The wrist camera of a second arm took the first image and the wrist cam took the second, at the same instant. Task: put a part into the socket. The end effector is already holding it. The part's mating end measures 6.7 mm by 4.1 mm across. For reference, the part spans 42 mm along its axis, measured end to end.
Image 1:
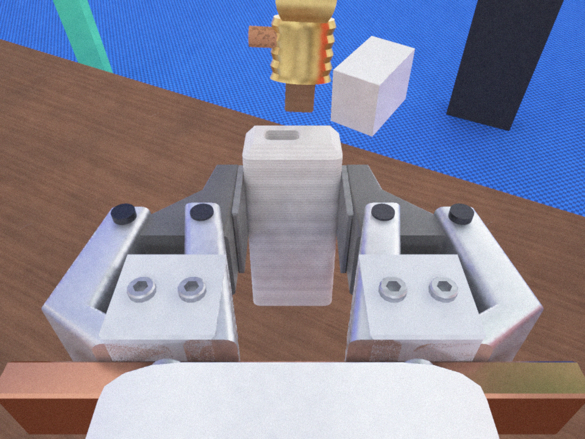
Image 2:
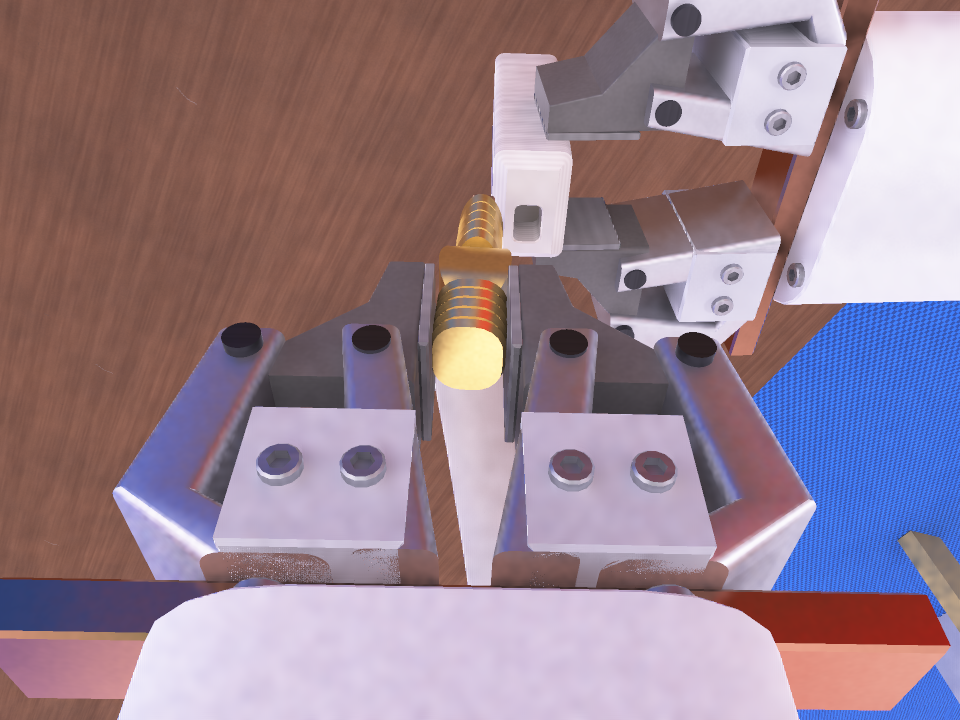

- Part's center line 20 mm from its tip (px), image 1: [304, 17]
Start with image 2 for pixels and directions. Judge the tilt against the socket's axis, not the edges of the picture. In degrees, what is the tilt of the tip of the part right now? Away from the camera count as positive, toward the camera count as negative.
+3°
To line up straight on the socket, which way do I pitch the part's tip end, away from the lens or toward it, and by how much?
Toward the lens, 3°
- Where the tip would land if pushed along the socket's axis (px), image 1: [298, 118]
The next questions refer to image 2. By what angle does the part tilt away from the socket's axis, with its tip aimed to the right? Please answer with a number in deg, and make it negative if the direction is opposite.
2
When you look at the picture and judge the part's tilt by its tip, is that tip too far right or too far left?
The tip is too far right.
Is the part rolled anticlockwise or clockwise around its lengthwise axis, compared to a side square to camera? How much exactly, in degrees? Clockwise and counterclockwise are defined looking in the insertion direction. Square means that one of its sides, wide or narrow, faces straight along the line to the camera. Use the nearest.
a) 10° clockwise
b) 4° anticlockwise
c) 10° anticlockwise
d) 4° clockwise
b
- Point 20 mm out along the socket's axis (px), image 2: [530, 290]
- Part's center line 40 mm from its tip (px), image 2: [468, 352]
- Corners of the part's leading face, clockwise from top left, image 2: [471, 193], [495, 194], [493, 228], [471, 227]
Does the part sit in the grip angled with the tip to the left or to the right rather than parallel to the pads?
Right
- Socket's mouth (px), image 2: [527, 224]
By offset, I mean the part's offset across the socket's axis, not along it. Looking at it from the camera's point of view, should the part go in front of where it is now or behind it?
behind
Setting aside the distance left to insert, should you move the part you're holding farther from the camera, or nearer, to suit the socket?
Farther
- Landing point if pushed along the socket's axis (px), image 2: [483, 204]
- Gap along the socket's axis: 2 mm
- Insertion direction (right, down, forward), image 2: [0.02, -0.67, 0.74]
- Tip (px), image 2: [483, 211]
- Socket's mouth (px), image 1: [282, 133]
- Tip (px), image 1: [298, 109]
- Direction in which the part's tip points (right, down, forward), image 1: [-0.05, 0.81, 0.58]
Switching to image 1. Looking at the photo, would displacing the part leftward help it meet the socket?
Yes
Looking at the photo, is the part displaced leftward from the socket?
No
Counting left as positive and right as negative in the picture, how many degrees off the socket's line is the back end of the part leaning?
-3°
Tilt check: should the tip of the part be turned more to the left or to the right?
right
